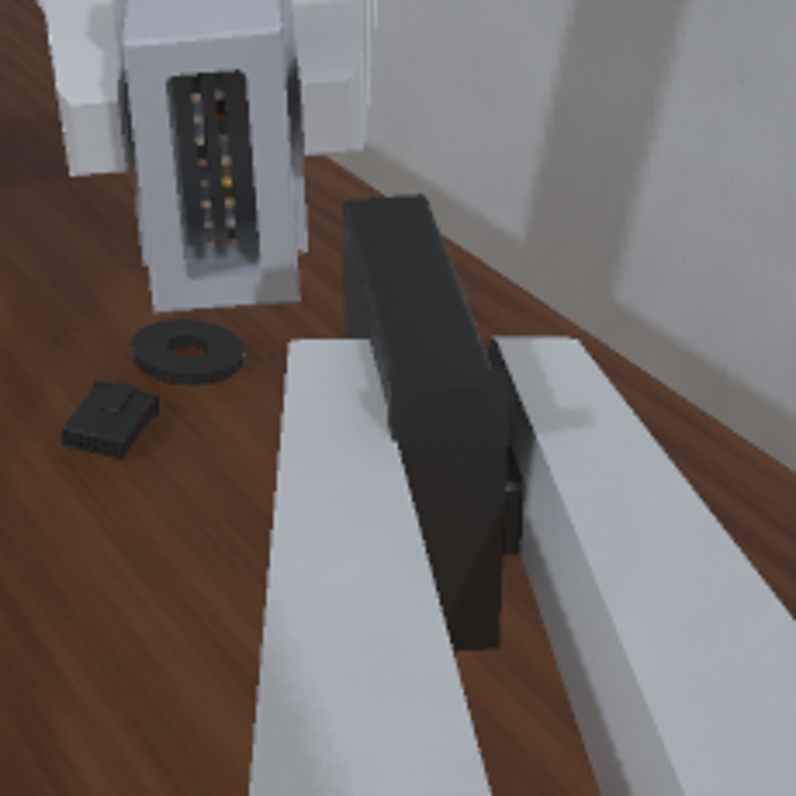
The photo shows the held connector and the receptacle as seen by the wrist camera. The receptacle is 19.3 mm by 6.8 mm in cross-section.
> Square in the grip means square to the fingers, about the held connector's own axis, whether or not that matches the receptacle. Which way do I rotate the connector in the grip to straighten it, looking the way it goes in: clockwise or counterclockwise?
clockwise
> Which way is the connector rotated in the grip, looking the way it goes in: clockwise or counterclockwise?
counterclockwise
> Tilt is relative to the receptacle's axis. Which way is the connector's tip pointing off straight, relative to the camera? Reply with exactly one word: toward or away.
toward
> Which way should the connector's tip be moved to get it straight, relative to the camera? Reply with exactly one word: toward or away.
away
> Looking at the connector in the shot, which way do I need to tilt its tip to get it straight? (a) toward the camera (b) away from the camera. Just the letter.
b
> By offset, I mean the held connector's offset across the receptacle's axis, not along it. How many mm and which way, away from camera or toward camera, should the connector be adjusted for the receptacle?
5.9 mm toward the camera.
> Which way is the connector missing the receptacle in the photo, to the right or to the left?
It's missing it to the right.
